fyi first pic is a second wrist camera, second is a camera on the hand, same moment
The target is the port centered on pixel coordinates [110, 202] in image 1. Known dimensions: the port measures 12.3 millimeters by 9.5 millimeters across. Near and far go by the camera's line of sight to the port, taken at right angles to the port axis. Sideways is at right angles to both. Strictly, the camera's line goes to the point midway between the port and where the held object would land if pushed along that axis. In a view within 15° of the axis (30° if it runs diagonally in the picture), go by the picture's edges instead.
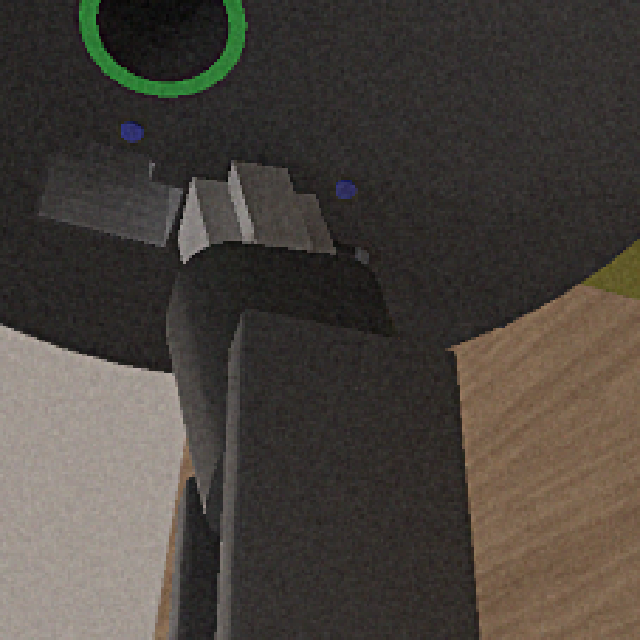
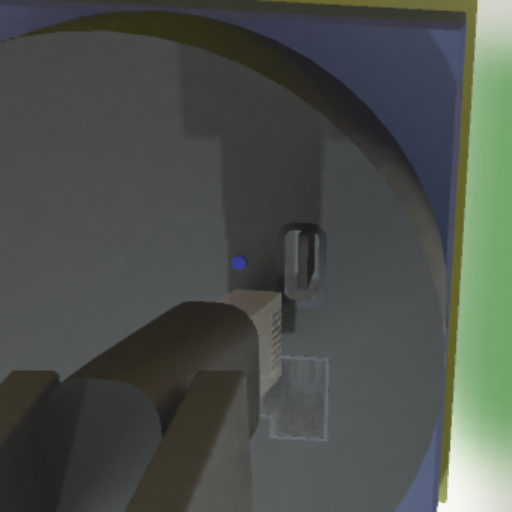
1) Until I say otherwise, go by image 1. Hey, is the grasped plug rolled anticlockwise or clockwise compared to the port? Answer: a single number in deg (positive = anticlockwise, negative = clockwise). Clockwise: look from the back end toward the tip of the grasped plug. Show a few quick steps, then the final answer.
Across its tip, its midline runs from (184, 207) to (305, 223)
Matched to the port, that would run from (185, 204) to (304, 226)
So it's rolled about 3° anticlockwise
Final answer: +3
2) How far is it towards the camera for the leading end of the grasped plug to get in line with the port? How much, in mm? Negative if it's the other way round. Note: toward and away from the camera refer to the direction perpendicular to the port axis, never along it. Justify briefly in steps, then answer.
Image 1: tip at (245, 215), port at (110, 202)
Image 2: tip at (259, 331), port at (299, 398)
Let g be the gap along the axis, d the offset away from image 1's camera, and s the offset to the right in image 1
s ≈ 12.6 mm
In image 1 it looks -0.8 mm out along the axis: 0.63 g + 0.78 d - 0.05 s = -0.8
In image 2 it looks -6.8 mm out along the axis: 0.54 g - 0.37 d - 0.76 s = -6.8
Solving: g = 3.2 mm, d = -2.8 mm
Final answer: -2.8
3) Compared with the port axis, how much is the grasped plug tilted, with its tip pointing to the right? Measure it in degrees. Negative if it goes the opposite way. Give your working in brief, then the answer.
Tip at (245, 215)
10 mm back along its center line: (262, 274)
If it were straight, that would be at (243, 287)
The difference has a component of 18.1 px to the right
At about 11.36 px/mm, that's 18.1 / 11.36 = 1.6 mm
Its back end leans asin(1.6 / 10) = 9° that way, so its tip points to the left
Final answer: -9
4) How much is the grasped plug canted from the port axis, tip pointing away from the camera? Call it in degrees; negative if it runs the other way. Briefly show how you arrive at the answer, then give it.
Tip at (245, 215)
10 mm back along its center line: (262, 274)
If it were straight, that would be at (243, 287)
The difference has a component of 12.6 px nearer to the camera
At about 8.64 px/mm, that's 12.6 / 8.64 = 1.5 mm
Its back end leans asin(1.5 / 10) = 9° that way, so its tip points further from the camera
Final answer: +9
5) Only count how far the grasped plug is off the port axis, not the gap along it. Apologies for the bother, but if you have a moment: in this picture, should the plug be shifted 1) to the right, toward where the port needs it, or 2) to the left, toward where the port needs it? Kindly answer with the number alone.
2
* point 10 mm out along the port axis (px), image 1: (101, 272)
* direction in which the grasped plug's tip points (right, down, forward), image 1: [-0.18, -0.67, 0.72]
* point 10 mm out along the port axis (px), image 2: (286, 439)
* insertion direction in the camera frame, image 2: [0.01, -0.23, 0.97]
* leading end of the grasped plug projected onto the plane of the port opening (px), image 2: (264, 320)
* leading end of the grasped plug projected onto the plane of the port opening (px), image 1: (246, 193)
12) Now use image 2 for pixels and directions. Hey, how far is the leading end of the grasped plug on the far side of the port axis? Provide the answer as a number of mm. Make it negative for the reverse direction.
-9.7
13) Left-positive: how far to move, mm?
-8.5 mm
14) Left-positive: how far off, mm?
8.5 mm
